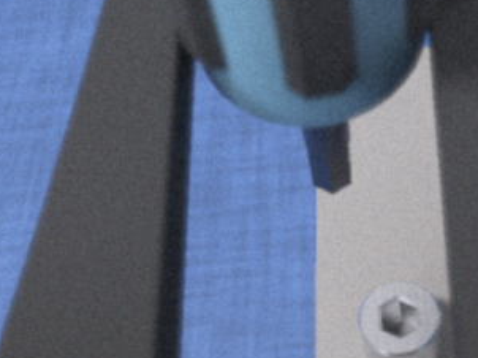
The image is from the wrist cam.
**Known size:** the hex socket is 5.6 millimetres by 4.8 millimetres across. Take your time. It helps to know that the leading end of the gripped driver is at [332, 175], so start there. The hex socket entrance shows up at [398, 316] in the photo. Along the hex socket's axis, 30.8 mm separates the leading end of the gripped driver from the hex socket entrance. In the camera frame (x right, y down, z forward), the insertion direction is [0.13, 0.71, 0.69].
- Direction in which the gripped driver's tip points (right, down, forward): [0.05, 0.57, 0.82]
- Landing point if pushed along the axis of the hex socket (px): [362, 306]

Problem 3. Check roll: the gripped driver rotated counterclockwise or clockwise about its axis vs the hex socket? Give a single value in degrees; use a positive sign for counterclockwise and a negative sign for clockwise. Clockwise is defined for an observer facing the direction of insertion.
0

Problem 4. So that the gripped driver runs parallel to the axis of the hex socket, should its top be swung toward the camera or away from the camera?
Away

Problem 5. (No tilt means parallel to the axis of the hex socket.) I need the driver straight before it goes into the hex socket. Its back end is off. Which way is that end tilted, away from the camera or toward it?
Toward the camera.

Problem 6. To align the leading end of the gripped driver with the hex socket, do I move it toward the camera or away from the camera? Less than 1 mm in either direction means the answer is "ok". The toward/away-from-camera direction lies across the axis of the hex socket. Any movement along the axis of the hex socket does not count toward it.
Toward

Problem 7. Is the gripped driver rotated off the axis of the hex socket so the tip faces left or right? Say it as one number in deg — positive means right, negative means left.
-3

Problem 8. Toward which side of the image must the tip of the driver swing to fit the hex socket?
Right
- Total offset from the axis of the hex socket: 5 mm
